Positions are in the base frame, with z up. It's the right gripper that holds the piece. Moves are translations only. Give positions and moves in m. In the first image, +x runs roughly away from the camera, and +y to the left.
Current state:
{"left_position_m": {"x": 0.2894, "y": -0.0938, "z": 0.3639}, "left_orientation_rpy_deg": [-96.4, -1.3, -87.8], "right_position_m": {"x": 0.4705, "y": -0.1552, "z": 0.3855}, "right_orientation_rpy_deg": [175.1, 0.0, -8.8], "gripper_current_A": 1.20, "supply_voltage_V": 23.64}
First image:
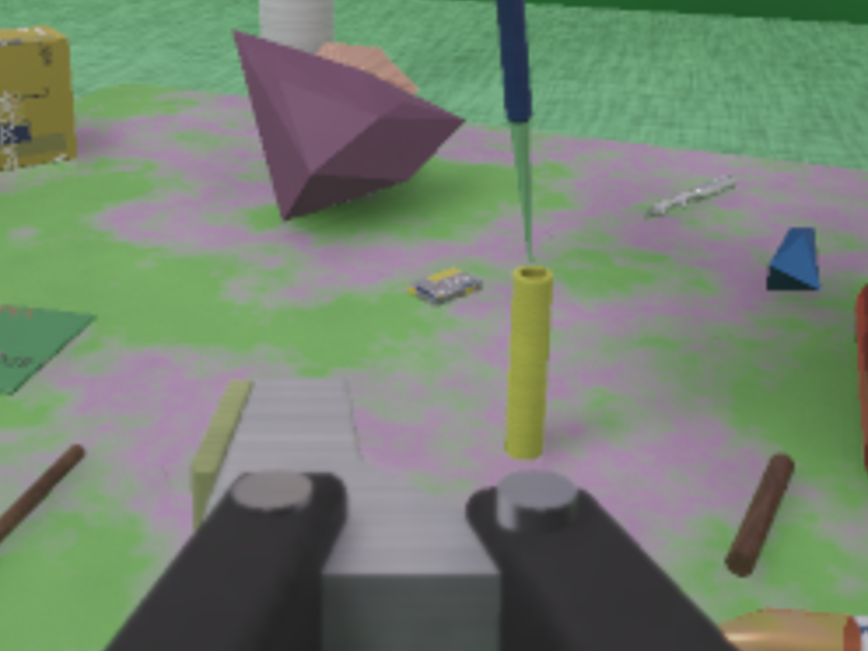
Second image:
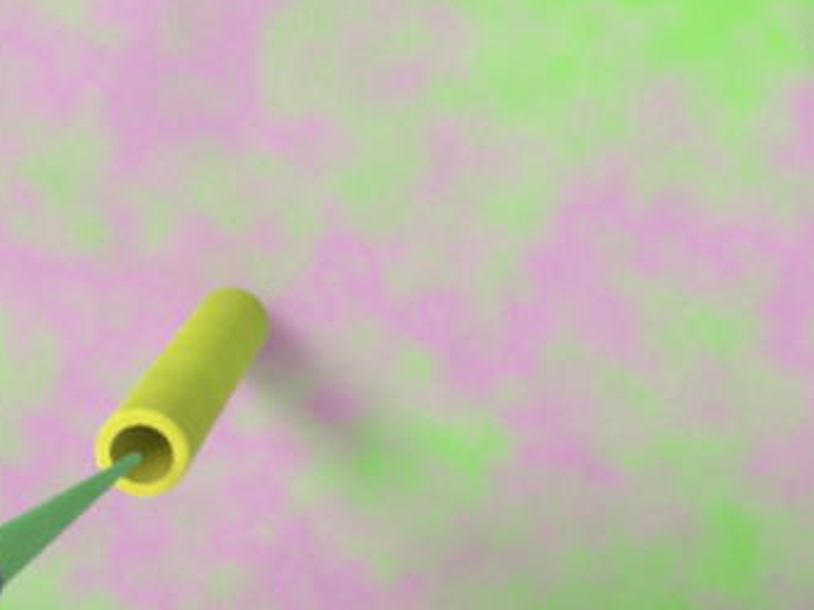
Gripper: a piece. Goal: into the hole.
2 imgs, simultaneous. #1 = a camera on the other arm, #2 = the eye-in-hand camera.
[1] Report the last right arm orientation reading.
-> [175.1, 0.0, -8.8]
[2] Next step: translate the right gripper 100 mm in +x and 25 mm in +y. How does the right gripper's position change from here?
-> {"x": 0.1000, "y": 0.0250, "z": 0.0000}
